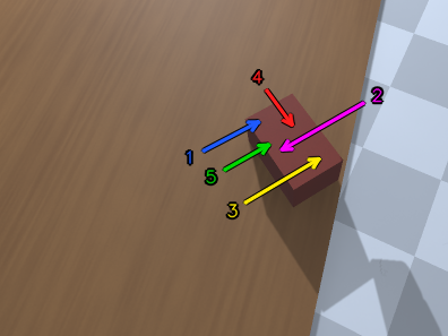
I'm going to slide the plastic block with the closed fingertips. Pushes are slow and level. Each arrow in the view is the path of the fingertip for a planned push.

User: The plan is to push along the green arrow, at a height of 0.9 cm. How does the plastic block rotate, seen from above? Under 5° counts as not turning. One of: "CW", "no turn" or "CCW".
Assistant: CW

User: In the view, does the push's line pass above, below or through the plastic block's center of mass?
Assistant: Above it

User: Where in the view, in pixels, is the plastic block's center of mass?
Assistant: (292, 150)

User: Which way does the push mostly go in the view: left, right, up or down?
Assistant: right

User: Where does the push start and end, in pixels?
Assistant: From (224, 169) to (268, 145)
